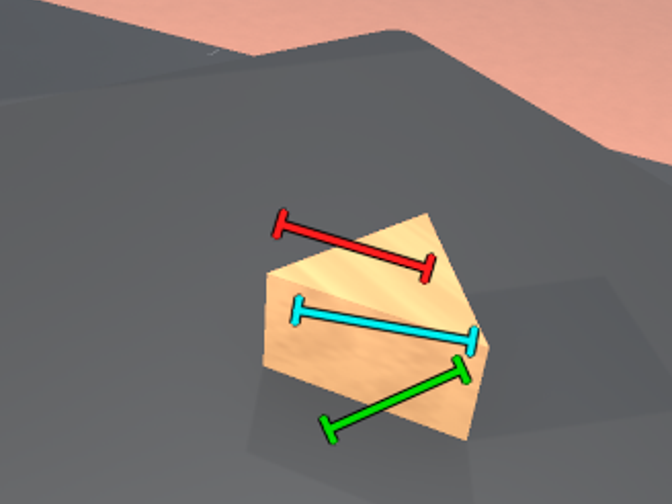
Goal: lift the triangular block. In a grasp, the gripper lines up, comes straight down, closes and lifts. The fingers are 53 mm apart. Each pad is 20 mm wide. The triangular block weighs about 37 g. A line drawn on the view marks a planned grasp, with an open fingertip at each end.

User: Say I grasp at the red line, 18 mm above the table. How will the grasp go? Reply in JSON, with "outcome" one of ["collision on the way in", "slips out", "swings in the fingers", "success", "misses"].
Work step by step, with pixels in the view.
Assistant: Open fingertips: (280, 224) and (427, 268)
Way in: a finger hits the triangular block at (430, 239).
Answer: {"outcome": "collision on the way in"}
